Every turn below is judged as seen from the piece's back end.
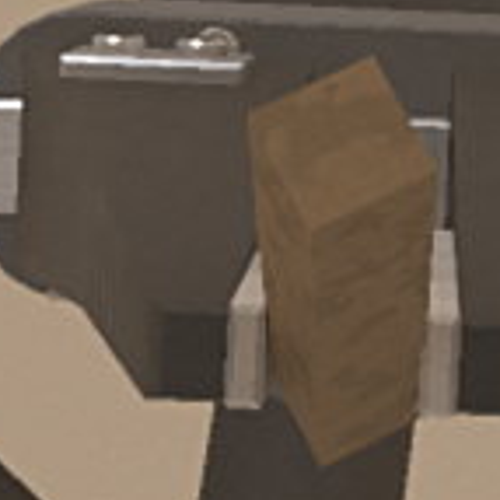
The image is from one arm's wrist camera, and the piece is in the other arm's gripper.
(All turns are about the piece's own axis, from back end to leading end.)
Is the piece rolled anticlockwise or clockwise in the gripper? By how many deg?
clockwise, 30°
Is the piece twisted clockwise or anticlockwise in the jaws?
clockwise
